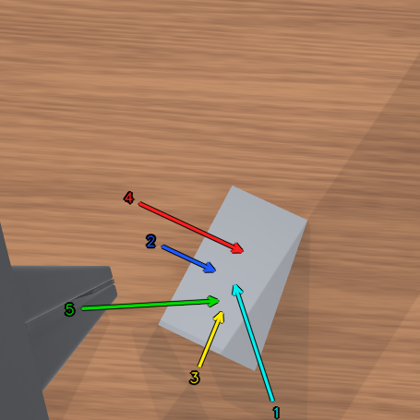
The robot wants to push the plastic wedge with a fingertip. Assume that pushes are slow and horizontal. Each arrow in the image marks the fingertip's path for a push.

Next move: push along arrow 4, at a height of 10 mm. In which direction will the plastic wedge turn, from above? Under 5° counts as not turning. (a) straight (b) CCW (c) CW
c

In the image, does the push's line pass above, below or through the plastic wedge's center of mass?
Above it

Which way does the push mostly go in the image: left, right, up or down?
right

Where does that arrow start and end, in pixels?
From [140, 203] to [240, 250]
